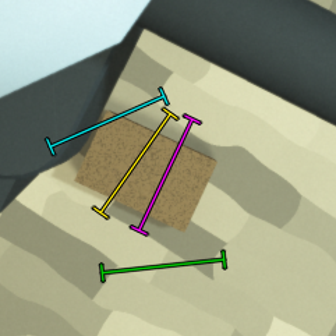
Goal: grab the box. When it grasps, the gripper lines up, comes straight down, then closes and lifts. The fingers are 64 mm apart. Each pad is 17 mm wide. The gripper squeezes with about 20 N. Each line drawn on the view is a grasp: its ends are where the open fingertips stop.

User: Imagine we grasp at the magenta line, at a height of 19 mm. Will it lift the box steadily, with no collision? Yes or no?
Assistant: Yes
